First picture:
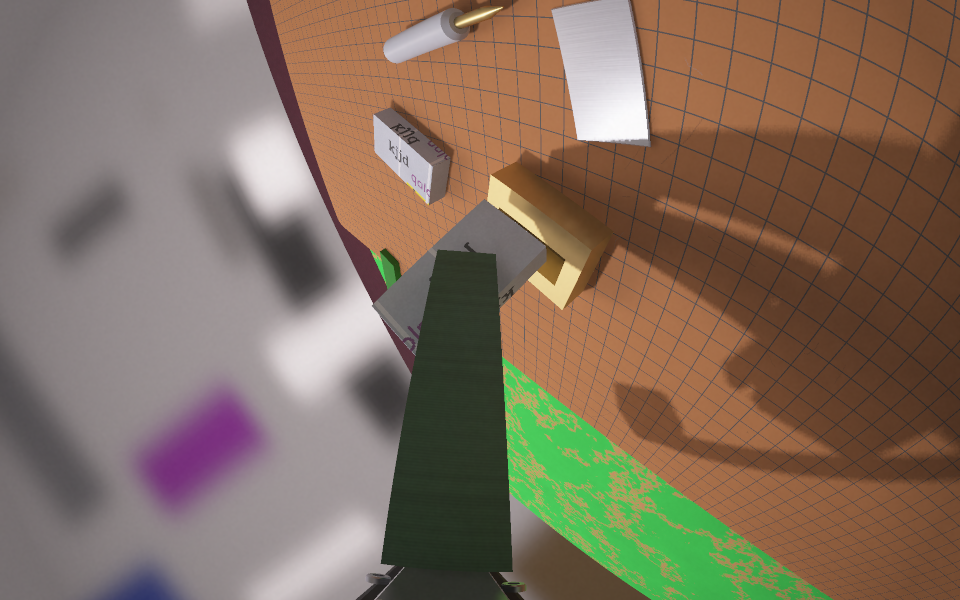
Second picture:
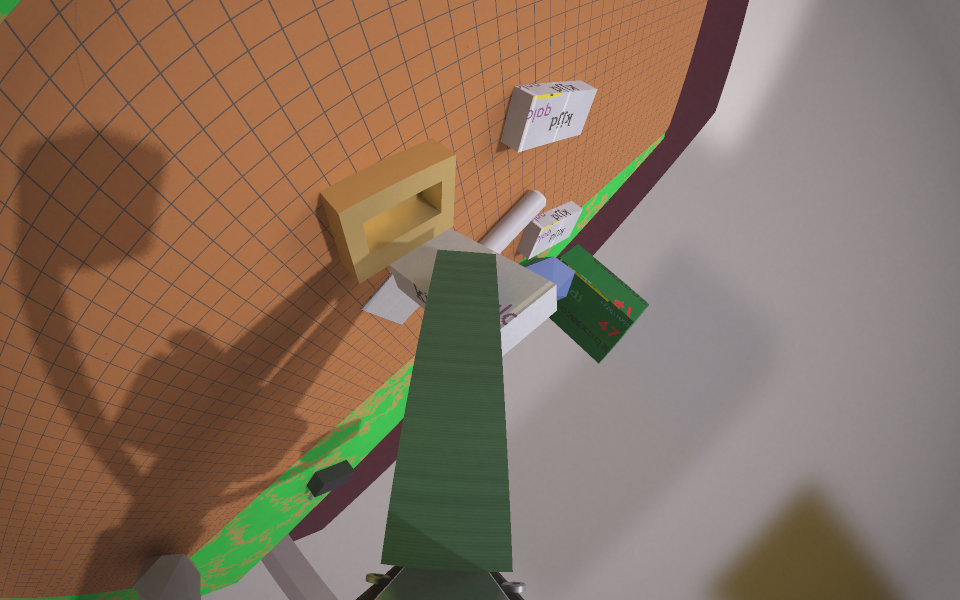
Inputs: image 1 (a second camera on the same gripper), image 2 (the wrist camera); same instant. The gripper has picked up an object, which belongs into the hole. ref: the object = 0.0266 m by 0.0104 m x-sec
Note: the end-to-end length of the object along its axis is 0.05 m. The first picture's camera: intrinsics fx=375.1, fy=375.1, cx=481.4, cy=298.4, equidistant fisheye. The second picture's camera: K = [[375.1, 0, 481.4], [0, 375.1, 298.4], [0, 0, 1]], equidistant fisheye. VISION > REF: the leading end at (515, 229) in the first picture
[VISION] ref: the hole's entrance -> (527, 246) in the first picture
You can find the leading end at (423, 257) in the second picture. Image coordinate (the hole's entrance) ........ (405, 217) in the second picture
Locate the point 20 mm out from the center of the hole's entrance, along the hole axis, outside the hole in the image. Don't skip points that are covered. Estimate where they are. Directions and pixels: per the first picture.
(487, 274)
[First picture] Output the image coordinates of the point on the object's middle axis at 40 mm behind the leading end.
(425, 317)
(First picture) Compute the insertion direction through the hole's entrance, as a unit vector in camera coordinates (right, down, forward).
[0.72, -0.54, 0.42]
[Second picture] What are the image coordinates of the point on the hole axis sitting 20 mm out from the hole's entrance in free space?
(442, 251)
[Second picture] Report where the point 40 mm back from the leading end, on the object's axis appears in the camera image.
(501, 307)
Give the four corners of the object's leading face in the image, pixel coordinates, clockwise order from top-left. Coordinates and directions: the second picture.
(389, 264), (449, 228), (455, 251), (397, 287)
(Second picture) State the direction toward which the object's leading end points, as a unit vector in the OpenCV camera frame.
[-0.66, -0.44, 0.61]
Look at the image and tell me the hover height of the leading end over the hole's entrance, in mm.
9 mm
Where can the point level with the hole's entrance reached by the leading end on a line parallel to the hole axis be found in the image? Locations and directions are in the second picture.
(409, 243)
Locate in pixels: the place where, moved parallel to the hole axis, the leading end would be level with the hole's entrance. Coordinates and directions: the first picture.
(533, 218)
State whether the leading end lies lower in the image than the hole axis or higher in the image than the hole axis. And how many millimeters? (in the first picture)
higher, 7 mm
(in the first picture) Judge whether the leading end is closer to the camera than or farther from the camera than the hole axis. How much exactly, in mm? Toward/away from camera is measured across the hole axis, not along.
closer, 12 mm
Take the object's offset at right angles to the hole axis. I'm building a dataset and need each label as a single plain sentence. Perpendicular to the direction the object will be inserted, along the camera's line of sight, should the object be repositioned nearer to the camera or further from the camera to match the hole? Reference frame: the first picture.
It should be repositioned further from the camera.
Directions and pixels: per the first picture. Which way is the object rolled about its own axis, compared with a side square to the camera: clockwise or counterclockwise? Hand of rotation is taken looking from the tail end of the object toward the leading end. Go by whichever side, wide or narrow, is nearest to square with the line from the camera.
counterclockwise
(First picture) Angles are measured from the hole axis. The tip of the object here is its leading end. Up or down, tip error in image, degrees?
Up 9°
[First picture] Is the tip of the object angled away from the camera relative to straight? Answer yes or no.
no
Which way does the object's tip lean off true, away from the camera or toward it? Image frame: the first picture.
Toward
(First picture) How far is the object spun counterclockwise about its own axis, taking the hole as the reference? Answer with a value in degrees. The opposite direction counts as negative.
0
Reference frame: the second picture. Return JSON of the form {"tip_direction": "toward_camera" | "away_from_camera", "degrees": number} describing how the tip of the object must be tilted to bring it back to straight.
{"tip_direction": "toward_camera", "degrees": 18}
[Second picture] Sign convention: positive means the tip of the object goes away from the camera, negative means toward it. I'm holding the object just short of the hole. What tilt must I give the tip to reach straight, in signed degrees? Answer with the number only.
-18
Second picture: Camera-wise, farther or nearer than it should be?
Farther
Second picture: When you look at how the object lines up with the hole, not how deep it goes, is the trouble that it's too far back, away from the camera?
Yes
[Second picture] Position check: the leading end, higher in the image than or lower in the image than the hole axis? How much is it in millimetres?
lower, 6 mm
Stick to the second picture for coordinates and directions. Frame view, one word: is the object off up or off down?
down
